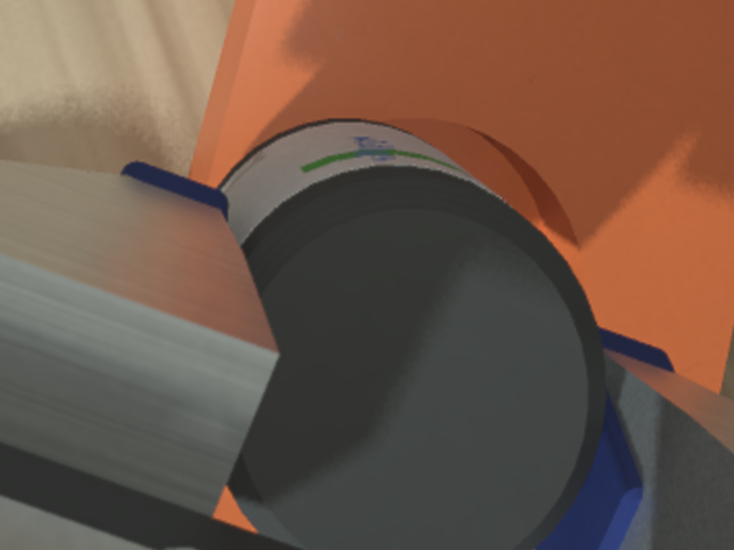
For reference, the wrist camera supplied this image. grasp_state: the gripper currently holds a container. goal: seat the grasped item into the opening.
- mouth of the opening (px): (414, 300)
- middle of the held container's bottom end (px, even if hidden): (342, 273)
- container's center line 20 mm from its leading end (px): (376, 333)
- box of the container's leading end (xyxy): [209, 137, 473, 413]
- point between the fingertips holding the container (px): (371, 326)
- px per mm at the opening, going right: 10.1

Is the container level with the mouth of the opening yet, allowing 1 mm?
yes
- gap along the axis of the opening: 1 mm
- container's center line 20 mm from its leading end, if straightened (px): (385, 326)
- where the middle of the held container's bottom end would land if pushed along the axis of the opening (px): (340, 272)

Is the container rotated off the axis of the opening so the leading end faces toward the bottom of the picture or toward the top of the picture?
up

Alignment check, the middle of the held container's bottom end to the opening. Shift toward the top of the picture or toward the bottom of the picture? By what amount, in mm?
3 mm down

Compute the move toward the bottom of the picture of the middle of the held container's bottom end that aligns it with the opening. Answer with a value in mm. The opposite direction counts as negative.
3
